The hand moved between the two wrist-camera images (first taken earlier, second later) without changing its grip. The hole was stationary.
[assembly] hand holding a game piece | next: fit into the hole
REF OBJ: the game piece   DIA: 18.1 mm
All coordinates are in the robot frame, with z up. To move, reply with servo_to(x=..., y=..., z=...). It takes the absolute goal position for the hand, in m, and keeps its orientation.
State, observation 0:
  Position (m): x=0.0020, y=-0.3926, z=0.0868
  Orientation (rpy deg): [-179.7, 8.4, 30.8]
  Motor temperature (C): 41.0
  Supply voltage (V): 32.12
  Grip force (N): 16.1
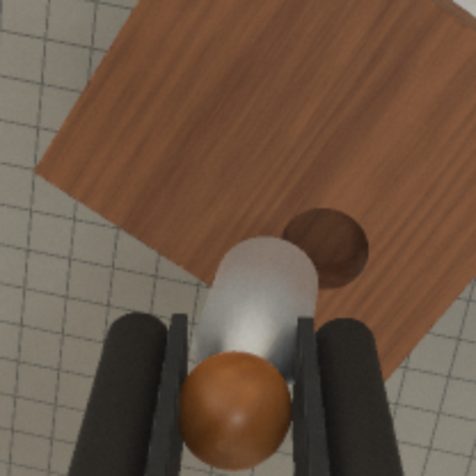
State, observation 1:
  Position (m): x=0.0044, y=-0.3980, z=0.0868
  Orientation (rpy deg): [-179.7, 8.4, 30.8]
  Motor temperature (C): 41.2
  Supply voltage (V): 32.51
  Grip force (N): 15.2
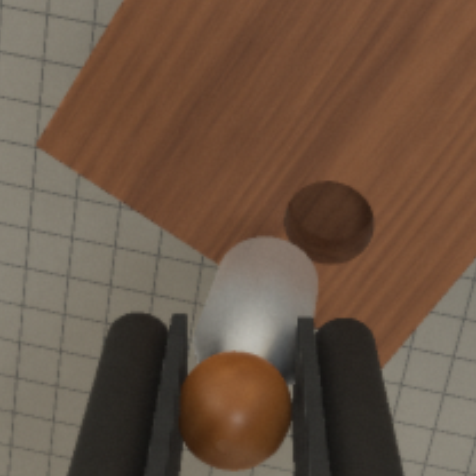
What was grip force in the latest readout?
15.2 N
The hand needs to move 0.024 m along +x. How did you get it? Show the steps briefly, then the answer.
Now at x=0.0044, y=-0.3980, z=0.0868
Move by x=0.0240, y=0.0000, z=0.0000
x: 0.0044 + 0.0240 = 0.0284
y: -0.3980 + 0.0000 = -0.3980
z: 0.0868 + 0.0000 = 0.0868
Final answer: servo_to(x=0.0284, y=-0.3980, z=0.0868)
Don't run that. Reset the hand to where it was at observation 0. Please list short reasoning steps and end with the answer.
Now at x=0.0044, y=-0.3980, z=0.0868
Move by x=-0.0024, y=0.0054, z=0.0000
x: 0.0044 - 0.0024 = 0.0020
y: -0.3980 + 0.0054 = -0.3926
z: 0.0868 + 0.0000 = 0.0868
Final answer: servo_to(x=0.0020, y=-0.3926, z=0.0868)
